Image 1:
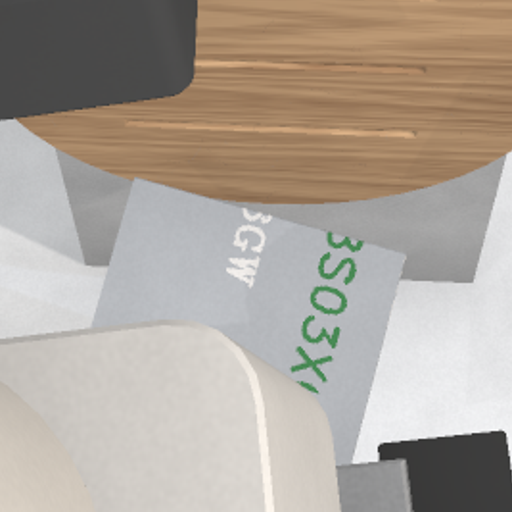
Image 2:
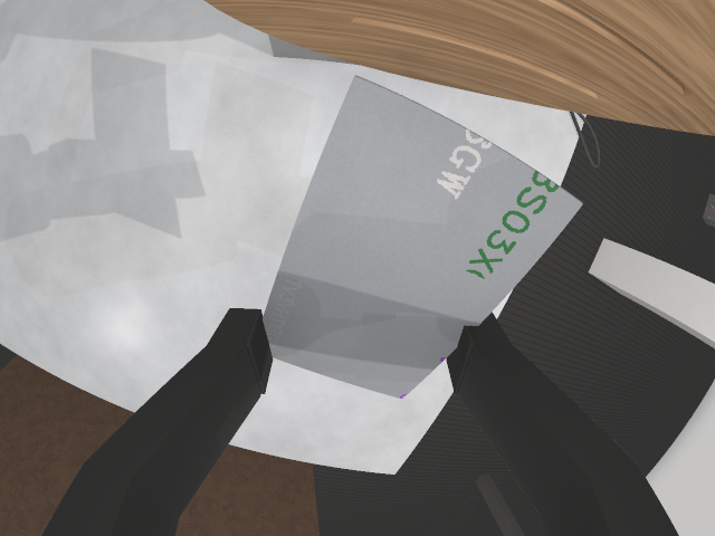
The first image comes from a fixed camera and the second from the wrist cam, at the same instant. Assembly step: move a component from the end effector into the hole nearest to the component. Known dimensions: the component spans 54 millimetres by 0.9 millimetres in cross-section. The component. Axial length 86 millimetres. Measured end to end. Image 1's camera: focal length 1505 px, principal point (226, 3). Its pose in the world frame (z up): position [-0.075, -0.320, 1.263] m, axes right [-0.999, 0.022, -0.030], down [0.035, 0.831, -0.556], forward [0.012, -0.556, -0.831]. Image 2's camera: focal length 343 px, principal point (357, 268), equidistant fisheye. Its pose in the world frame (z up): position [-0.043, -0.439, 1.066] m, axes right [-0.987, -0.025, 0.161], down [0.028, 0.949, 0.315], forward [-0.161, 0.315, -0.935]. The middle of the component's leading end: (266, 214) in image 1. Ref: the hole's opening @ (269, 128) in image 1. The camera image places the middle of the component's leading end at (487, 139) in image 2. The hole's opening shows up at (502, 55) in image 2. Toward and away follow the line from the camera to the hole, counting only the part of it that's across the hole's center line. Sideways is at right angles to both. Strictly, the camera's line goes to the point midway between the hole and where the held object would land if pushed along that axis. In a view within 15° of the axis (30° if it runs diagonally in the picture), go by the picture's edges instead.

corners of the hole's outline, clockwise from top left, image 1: (133, 121), (407, 132), (406, 135), (133, 124)
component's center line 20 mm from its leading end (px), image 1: (237, 319)
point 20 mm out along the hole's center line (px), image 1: (264, 224)
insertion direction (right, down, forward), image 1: [0.06, -0.83, 0.55]
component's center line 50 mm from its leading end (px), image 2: (376, 310)
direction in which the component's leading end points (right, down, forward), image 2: [0.39, -0.70, -0.60]
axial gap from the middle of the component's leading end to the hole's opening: 16 mm
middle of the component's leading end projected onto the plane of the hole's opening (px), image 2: (494, 59)
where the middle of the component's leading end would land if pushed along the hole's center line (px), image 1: (270, 136)
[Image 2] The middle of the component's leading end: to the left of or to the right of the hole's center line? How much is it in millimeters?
left, 1 mm
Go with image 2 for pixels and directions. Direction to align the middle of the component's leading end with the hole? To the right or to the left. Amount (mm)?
right, 1 mm
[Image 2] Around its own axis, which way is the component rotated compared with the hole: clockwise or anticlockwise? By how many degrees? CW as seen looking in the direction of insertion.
anticlockwise, 10°
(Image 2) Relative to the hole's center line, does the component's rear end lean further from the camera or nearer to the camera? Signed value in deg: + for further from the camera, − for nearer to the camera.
14
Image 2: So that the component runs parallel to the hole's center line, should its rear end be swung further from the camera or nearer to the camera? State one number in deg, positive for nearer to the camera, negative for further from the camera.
14
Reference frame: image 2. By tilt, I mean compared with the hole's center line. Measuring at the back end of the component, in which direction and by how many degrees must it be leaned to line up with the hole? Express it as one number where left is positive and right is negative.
-24°
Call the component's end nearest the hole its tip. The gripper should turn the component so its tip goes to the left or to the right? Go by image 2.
So the tip goes to the left.
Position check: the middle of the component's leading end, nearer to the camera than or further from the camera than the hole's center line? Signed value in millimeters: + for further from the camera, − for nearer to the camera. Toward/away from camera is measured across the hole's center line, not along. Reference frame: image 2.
3
